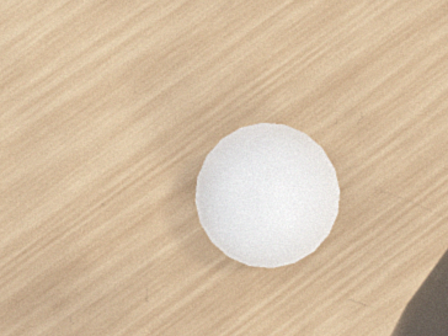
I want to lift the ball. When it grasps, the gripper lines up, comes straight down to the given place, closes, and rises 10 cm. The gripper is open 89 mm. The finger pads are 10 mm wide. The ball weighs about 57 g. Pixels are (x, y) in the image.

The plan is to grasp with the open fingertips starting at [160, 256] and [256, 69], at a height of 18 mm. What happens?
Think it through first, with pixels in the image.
Way in: clear.
The fingers overlap it by 25 mm from their tips.
They meet a corner or a slope.
That's too steep for friction to hold.
Answer: It slips out as the fingers close.
